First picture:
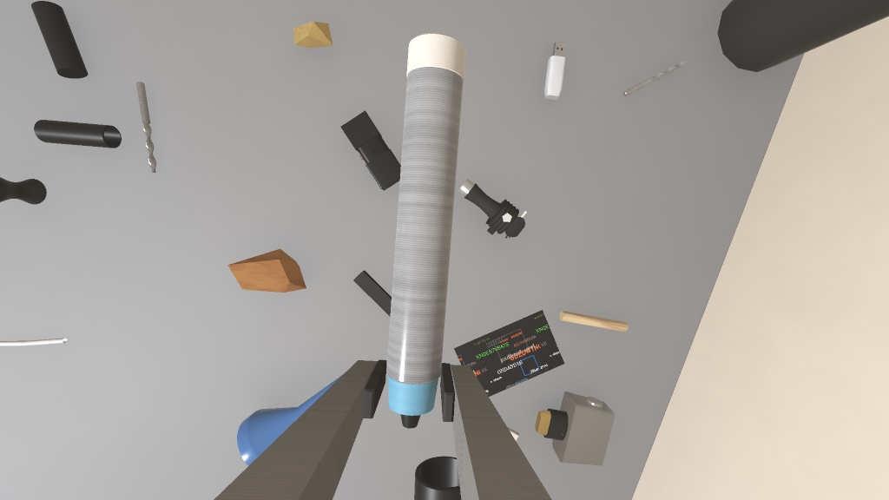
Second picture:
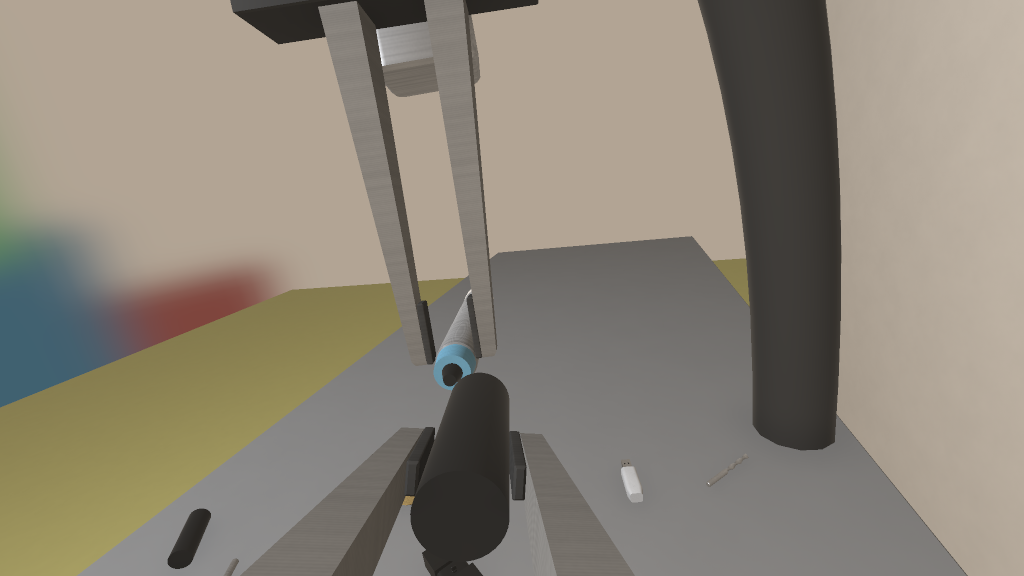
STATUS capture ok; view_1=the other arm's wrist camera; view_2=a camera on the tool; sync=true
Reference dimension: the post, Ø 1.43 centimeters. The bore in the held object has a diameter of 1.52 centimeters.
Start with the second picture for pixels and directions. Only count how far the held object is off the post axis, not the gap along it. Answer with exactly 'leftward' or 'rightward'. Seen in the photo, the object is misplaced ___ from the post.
rightward
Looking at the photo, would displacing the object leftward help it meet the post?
Yes
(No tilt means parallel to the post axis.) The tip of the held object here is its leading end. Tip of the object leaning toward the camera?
No
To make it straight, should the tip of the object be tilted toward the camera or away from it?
The tip should be tilted 5° toward the camera.
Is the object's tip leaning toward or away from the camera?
It's leaning away from the camera.
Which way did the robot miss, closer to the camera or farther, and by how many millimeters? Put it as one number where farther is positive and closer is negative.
-3.3 mm
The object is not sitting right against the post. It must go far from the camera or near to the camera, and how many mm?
Far from the camera, by 3.3 mm.
